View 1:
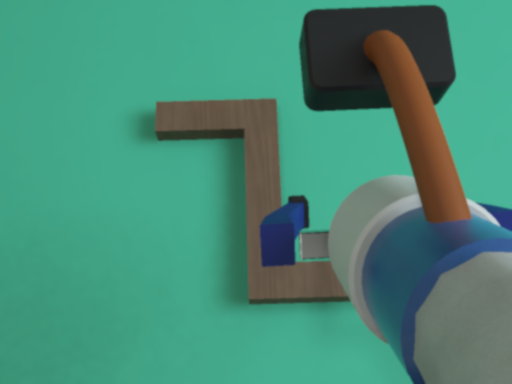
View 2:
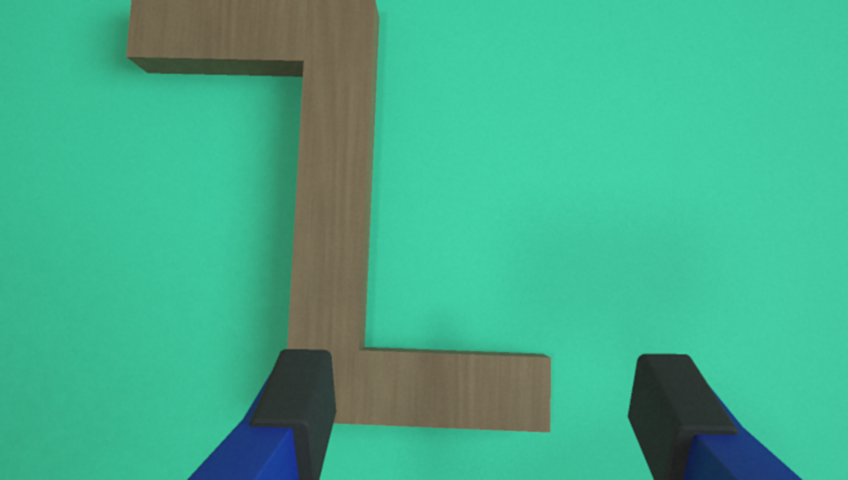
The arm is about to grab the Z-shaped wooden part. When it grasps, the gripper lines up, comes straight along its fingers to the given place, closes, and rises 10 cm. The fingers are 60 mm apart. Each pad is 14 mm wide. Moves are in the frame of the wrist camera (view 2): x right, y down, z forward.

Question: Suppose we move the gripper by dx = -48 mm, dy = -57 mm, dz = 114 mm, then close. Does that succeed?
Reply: Yes
